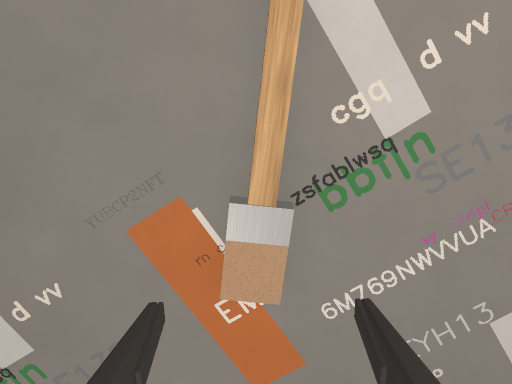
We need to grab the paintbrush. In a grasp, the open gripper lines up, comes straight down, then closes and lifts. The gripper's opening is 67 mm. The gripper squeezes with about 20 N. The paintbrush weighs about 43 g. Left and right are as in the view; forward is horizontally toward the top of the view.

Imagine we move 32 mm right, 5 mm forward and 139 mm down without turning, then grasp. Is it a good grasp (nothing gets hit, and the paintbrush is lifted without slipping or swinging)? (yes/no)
no

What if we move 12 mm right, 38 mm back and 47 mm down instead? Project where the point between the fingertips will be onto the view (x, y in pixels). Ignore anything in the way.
[283, 320]

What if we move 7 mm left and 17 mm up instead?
[236, 340]

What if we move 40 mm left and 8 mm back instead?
[148, 327]

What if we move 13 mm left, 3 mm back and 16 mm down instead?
[225, 293]

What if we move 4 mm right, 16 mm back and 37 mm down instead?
[267, 291]

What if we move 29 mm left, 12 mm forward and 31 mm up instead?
[158, 337]

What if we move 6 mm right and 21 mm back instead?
[274, 358]

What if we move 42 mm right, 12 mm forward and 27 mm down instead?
[365, 244]
